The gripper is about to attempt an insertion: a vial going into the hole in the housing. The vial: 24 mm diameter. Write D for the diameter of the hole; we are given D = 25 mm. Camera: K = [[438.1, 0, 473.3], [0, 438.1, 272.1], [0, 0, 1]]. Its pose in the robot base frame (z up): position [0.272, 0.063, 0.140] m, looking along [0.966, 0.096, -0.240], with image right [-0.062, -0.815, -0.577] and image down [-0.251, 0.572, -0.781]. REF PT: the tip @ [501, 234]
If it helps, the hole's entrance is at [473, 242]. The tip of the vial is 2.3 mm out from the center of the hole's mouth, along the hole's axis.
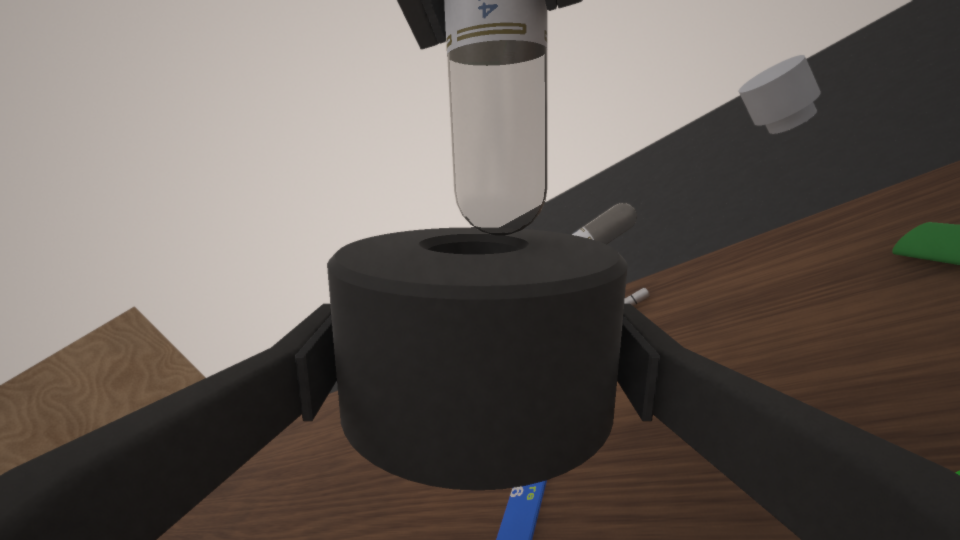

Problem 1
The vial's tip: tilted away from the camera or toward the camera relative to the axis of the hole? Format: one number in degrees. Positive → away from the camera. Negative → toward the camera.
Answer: -1.0
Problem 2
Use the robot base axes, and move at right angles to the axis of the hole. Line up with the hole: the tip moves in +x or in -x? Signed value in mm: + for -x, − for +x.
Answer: -0.1
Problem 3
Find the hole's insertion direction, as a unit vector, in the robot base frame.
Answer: [0.00, 0.58, -0.82]
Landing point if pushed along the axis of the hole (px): [501, 242]
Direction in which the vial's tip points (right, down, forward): [0.04, 0.97, 0.23]
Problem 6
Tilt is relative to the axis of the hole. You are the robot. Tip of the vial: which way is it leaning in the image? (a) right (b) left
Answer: a
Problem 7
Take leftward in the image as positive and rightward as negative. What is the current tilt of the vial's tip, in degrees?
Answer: -2.3°
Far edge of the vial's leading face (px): [501, 232]
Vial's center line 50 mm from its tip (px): [496, 25]
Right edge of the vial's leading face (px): [510, 233]
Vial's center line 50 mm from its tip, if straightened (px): [504, 23]
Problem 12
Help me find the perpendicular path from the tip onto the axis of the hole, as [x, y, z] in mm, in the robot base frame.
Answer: [0.1, 6.0, 4.2]
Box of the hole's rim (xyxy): [426, 234, 521, 252]
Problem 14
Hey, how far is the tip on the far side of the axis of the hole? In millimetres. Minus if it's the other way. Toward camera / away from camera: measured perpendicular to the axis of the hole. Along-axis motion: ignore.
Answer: 0.6
